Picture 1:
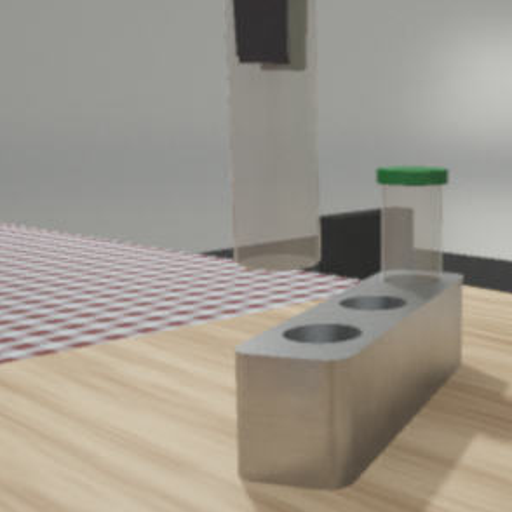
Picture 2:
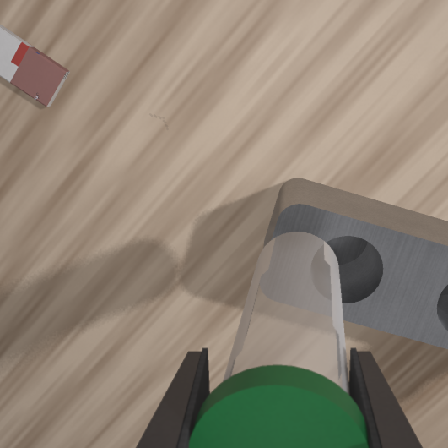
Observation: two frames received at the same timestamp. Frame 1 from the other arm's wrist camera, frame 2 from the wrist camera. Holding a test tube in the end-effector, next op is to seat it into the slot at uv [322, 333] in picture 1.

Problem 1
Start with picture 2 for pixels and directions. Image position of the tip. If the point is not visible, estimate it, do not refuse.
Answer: [297, 269]

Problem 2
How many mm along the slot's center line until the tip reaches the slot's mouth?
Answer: 25.4 mm

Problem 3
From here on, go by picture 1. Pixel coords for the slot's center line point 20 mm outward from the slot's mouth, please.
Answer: [321, 270]

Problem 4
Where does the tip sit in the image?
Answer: [278, 262]

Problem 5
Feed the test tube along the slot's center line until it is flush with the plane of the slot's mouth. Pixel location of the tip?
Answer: [279, 348]

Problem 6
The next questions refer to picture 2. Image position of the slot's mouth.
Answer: [346, 270]

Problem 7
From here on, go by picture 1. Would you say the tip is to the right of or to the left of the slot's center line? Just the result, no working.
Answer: Left

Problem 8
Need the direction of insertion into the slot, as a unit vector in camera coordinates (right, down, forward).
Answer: [-0.01, 0.99, 0.15]

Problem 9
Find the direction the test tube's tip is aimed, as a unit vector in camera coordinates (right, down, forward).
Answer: [-0.02, 0.98, 0.21]

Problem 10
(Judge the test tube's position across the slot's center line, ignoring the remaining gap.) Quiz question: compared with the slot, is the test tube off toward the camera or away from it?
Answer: Toward it

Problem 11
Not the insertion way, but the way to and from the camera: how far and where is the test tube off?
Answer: 15.7 mm too close to the camera

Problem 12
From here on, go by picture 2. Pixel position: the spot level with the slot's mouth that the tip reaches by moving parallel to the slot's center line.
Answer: [296, 241]

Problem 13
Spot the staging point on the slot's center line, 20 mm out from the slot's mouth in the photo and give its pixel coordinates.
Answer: [353, 294]

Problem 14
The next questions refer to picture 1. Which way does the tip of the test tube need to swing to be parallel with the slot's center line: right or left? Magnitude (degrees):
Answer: 0°

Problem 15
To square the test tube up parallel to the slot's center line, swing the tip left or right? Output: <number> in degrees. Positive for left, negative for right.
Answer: 0

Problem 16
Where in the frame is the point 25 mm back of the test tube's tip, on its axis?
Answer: [275, 176]

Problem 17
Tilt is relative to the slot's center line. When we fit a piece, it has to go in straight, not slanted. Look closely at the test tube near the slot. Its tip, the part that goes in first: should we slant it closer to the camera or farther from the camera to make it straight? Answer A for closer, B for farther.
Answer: A
